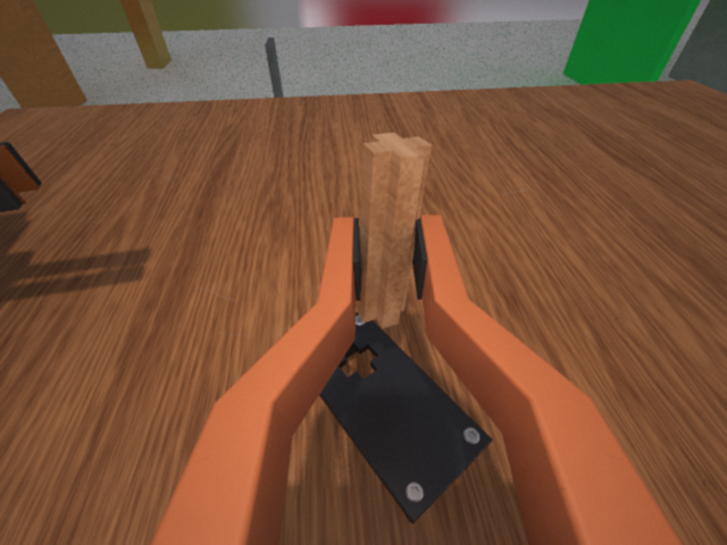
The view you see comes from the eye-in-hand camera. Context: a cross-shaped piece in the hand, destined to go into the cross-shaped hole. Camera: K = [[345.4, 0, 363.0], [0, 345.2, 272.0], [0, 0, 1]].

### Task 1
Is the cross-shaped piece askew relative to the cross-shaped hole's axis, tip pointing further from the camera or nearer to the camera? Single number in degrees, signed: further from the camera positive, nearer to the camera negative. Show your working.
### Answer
Tip at (380,310)
50 mm back along its center line: (394,172)
If it were straight, that would be at (386,179)
The difference has a component of 8.0 px further from the camera
At about 2.07 px/mm, that's 8.0 / 2.07 = 3.9 mm
Its rear end leans asin(3.9 / 50) = 4° that way, so its tip points nearer to the camera
So: -4
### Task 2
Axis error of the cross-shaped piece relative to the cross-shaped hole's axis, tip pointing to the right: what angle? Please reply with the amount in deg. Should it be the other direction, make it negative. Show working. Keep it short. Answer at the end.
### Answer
Tip at (380,310)
50 mm back along its center line: (394,172)
If it were straight, that would be at (386,179)
The difference has a component of 9.1 px to the right
At about 4.08 px/mm, that's 9.1 / 4.08 = 2.2 mm
Its rear end leans asin(2.2 / 50) = 3° that way, so its tip points to the left
So: -3
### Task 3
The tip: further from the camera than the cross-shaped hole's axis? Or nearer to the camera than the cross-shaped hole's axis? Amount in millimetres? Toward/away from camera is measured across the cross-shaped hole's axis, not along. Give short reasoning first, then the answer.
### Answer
Tip at (380,310), cross-shaped hole at (358,360)
Gap along the axis ≈ 35.7 mm
Pushed straight in, it lands at (378,364)
Its miss has a component of 4.2 px nearer to the camera
Scale that way ≈ 2.13 px/mm
Offset = 4.2 / 2.13 = 2.0 mm
So: nearer, 2.0 mm
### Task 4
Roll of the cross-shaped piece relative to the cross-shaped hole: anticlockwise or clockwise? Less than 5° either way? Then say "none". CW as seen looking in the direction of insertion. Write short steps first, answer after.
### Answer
Across its tip, its midline runs from (360,316) to (399,304)
Matched to the cross-shaped hole, that would run from (363,320) to (396,301)
So it's rolled about 15° clockwise
So: clockwise
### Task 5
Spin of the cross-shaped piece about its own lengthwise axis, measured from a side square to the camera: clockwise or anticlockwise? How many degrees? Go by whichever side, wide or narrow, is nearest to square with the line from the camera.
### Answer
anticlockwise, 30°
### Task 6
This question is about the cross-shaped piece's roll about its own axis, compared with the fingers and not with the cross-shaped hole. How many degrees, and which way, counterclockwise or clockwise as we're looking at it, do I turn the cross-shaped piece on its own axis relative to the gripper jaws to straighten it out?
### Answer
24 degrees clockwise
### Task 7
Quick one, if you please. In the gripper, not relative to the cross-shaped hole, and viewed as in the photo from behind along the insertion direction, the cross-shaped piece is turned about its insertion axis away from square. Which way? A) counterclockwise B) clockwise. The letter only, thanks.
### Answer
A
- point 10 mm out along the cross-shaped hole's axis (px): (357,346)
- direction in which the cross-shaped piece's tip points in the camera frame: [-0.04, 0.76, 0.65]
